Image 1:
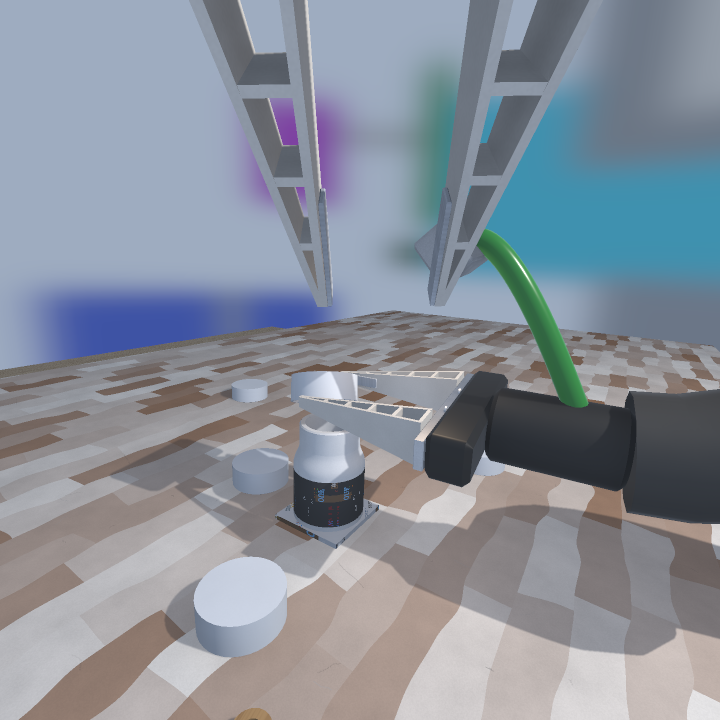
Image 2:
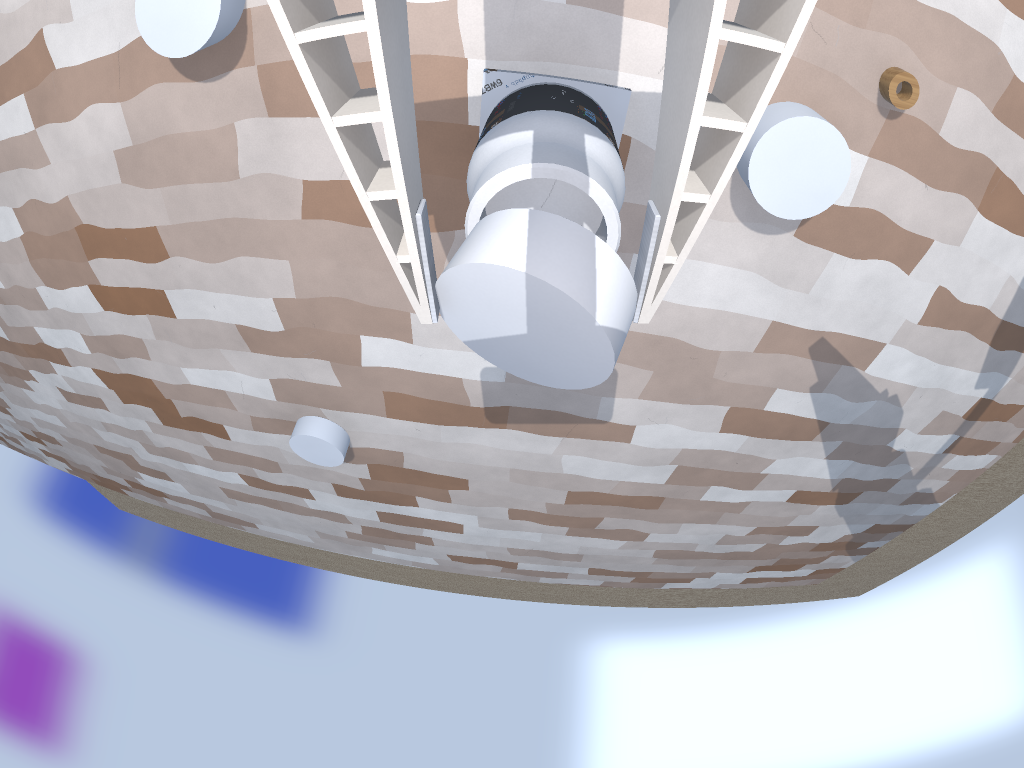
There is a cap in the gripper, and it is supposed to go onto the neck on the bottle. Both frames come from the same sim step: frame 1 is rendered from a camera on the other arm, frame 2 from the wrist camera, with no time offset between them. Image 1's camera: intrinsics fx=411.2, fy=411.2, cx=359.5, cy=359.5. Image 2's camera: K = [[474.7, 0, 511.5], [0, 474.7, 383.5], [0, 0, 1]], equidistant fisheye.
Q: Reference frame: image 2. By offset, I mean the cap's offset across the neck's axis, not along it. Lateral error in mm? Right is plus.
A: 2.9 mm
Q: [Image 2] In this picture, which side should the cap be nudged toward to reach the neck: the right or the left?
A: It should be nudged toward the left.
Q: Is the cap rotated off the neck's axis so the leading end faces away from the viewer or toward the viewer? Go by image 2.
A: Toward
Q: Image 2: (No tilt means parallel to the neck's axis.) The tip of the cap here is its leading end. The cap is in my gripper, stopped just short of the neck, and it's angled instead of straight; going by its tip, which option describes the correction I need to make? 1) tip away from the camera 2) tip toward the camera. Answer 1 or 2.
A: 1
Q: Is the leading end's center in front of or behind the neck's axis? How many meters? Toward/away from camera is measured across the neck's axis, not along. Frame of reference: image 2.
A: 0.0041 m behind
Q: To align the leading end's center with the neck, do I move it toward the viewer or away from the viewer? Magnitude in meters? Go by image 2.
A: 0.0041 m toward
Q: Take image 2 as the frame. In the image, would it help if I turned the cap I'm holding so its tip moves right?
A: No
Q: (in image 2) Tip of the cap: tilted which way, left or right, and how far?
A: 20° to the right
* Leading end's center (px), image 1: x=324, y=401
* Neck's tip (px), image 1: x=330, y=421
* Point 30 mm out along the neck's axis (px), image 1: x=331, y=385
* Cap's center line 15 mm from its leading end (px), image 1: x=324, y=382
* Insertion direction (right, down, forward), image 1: [-0.04, 0.97, 0.24]
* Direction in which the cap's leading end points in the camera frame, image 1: [0.00, 0.98, -0.17]
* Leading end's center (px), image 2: x=549, y=279
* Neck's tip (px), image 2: x=542, y=235
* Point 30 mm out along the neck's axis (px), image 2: x=538, y=296
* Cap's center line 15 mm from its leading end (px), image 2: x=528, y=318
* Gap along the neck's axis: 0.0168 m
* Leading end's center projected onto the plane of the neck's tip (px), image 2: x=551, y=247
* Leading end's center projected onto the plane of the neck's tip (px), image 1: x=324, y=421
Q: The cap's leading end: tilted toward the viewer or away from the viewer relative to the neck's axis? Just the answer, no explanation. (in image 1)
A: Toward
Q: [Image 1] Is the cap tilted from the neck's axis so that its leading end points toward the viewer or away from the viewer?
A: Toward
